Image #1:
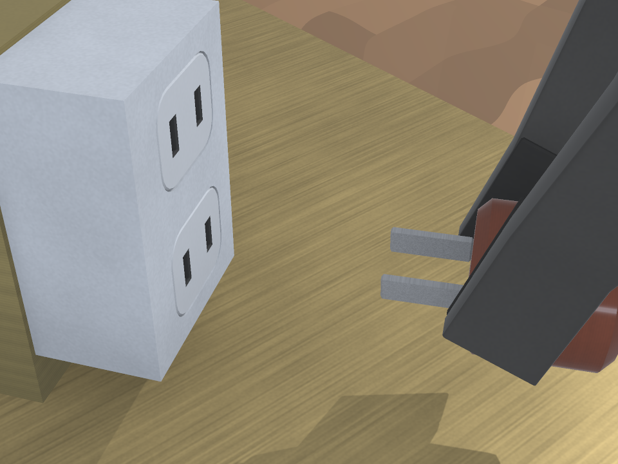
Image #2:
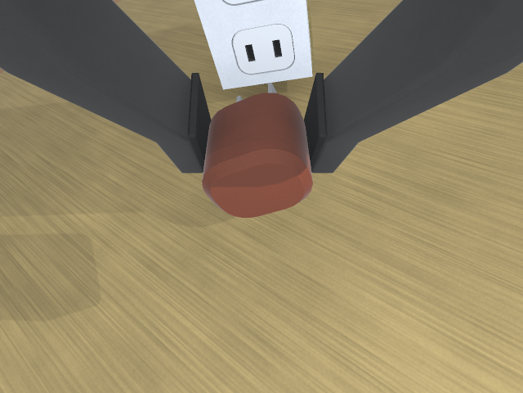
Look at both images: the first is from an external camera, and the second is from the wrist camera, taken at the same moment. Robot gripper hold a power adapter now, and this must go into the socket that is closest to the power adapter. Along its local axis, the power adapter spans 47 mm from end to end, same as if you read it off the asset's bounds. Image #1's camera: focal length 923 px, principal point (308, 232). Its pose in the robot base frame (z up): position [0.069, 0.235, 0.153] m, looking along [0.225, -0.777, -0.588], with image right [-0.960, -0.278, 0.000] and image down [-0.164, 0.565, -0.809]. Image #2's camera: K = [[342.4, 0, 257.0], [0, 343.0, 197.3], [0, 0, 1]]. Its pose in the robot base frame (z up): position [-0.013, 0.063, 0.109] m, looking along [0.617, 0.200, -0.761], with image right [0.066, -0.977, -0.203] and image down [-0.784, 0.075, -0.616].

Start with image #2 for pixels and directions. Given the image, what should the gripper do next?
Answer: Tilt the power adapter's tail end 4° left, pivoting on its tip. Turn it 13° clockwise, as seen from its tail end. Move the power adapter 0.001 m right and 0.005 m to the far side. Then guide it straight in.
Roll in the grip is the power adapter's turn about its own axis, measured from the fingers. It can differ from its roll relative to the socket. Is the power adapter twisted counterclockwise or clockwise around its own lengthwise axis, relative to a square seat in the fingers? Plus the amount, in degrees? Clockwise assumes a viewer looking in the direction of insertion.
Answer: 25° counterclockwise
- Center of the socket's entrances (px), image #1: (198, 250)
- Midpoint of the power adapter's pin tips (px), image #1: (385, 262)
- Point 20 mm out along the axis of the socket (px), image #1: (284, 266)
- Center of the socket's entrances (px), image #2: (263, 51)
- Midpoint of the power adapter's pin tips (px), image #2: (257, 95)
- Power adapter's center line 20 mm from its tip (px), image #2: (257, 131)
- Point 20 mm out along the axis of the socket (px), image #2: (261, 75)
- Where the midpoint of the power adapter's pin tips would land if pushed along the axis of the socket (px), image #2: (263, 39)
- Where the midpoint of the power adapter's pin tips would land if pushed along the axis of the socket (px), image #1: (198, 229)
